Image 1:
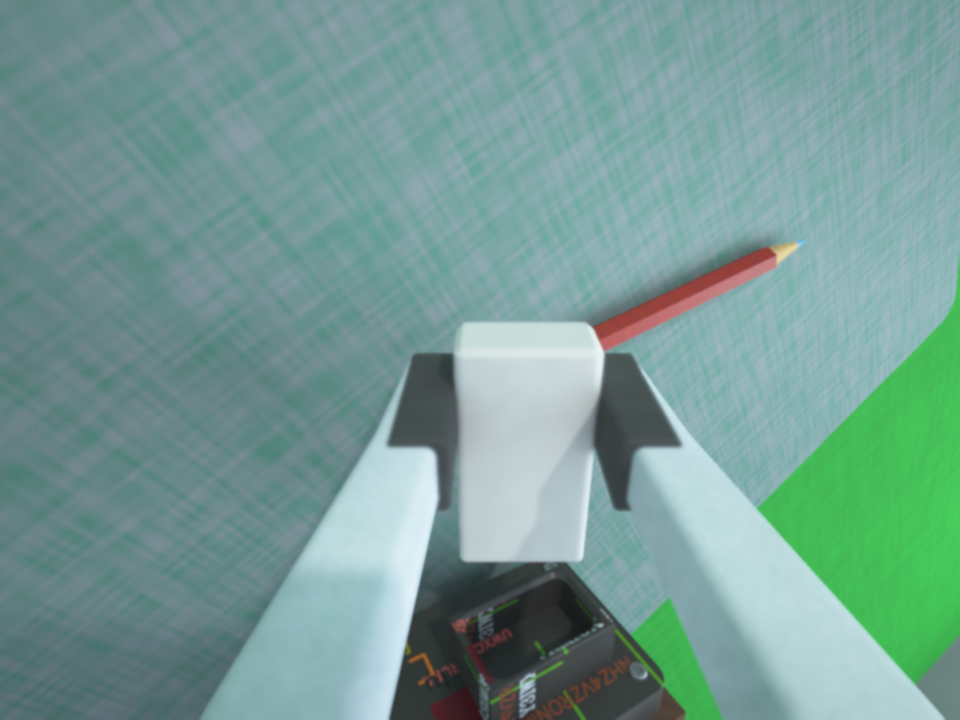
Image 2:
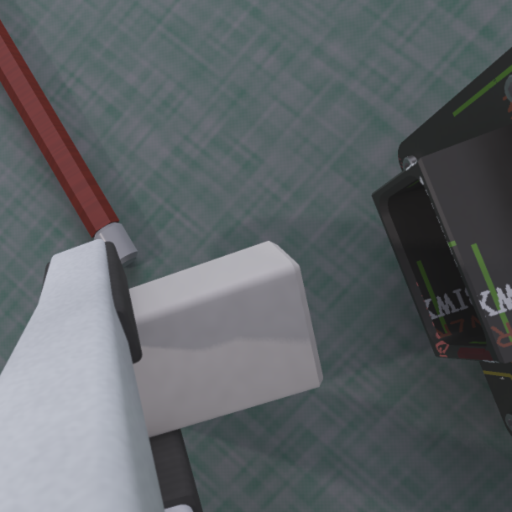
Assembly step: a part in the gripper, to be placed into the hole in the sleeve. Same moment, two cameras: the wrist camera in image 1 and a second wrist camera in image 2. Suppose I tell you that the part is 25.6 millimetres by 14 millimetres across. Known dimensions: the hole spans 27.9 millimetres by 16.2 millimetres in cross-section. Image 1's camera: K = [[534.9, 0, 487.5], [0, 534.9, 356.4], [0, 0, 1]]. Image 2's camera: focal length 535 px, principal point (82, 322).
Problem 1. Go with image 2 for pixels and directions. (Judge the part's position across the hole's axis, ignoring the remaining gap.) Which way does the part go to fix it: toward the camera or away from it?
Toward the camera, 4.6 mm.
